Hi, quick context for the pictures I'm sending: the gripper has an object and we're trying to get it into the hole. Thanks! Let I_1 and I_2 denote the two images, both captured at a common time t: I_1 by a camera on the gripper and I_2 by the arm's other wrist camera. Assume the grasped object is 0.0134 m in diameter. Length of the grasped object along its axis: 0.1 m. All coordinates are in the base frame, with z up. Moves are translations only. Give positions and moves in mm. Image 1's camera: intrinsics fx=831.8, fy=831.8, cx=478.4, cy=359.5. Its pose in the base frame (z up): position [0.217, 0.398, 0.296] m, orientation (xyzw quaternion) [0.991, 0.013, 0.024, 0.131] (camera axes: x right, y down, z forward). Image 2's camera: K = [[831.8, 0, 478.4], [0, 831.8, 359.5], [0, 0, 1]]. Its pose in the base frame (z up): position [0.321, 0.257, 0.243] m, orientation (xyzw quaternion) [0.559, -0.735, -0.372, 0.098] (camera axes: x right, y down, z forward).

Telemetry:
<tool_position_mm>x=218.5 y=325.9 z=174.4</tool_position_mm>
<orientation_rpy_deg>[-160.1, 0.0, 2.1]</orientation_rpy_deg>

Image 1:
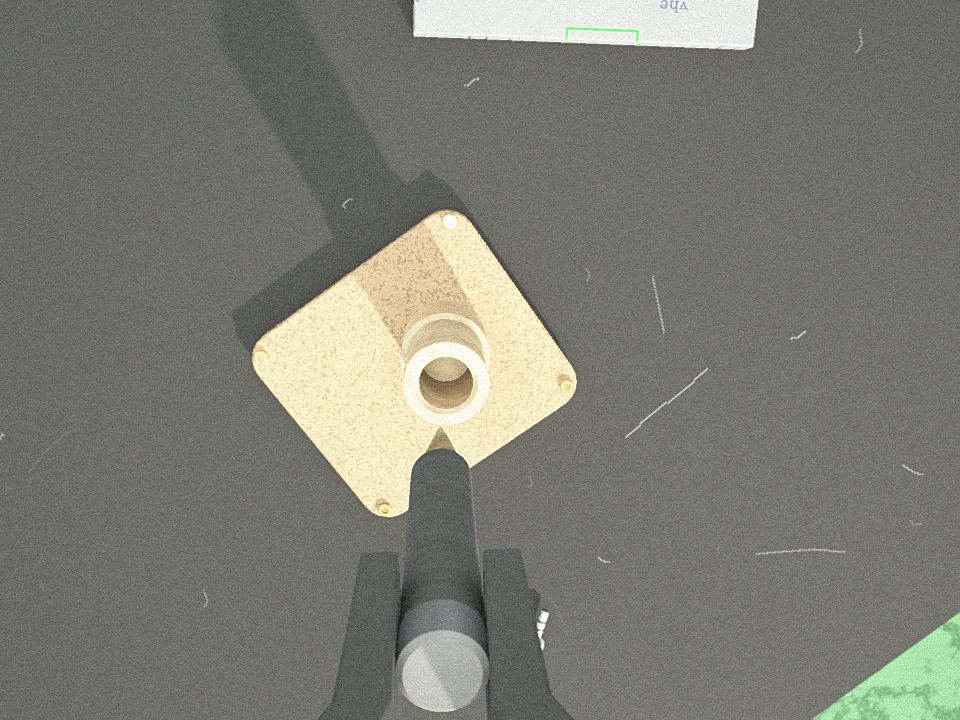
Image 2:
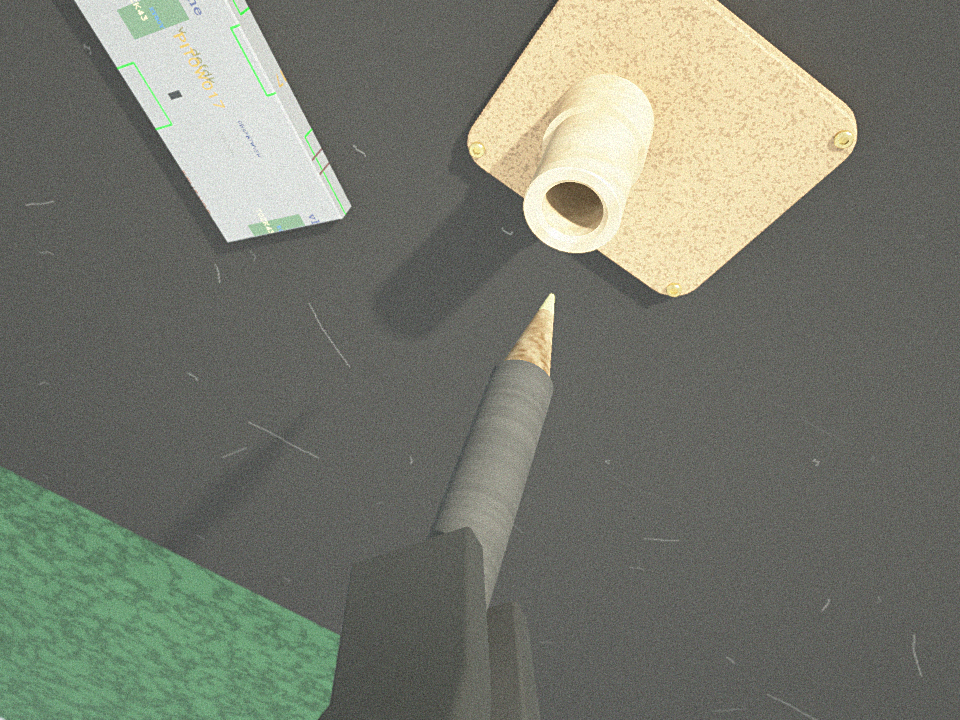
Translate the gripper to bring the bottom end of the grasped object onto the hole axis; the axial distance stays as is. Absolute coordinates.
x=220.0 y=327.7 z=174.4
